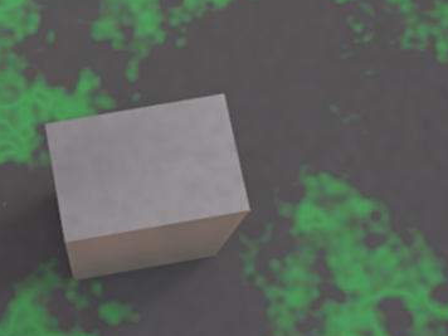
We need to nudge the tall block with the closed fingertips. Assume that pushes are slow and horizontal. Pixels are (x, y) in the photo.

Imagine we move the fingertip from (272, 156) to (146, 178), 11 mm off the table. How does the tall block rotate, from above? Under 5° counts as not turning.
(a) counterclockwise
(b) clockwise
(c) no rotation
a
